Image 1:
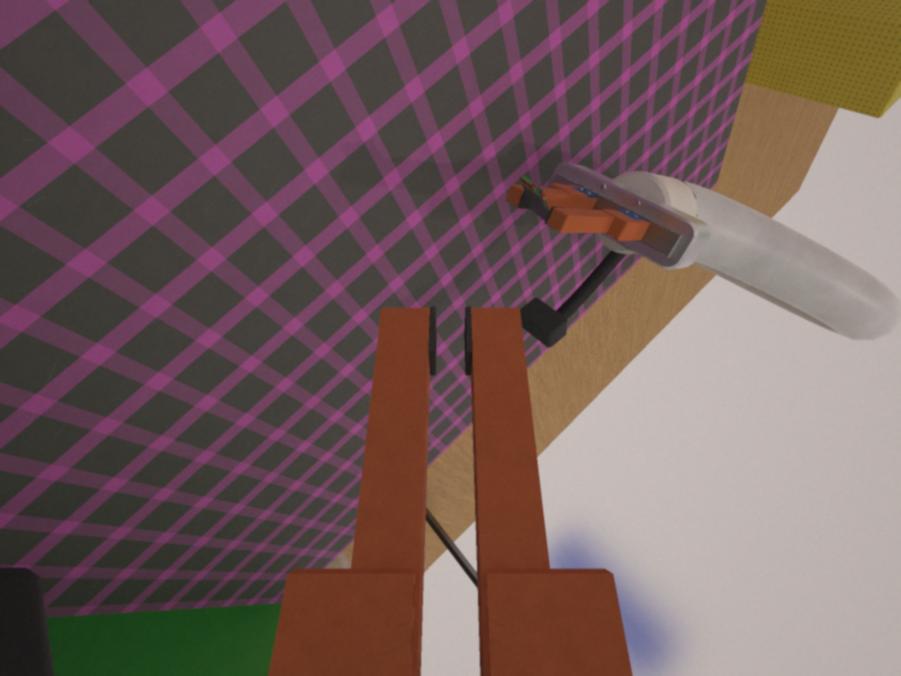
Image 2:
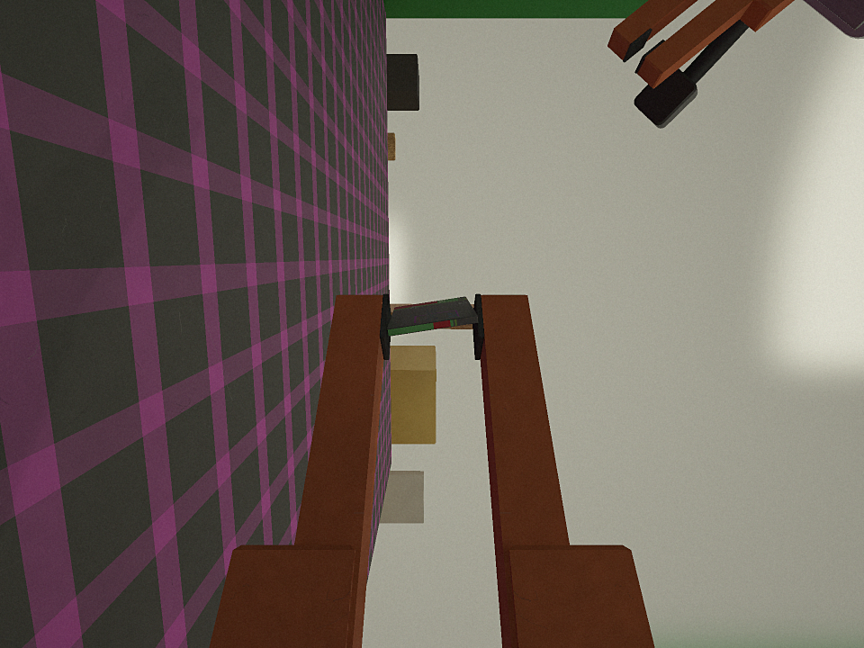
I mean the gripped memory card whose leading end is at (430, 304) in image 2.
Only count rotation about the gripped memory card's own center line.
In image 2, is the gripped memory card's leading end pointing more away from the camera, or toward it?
away
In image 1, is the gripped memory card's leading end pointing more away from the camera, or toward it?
toward
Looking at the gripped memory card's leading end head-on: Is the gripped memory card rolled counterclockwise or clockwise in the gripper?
clockwise
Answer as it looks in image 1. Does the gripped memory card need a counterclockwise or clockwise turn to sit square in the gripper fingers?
counterclockwise
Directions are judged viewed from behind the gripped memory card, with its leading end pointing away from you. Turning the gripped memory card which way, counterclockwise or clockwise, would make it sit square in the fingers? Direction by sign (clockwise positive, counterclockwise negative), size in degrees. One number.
8.7
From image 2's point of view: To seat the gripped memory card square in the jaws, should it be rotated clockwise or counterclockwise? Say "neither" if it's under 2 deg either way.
clockwise
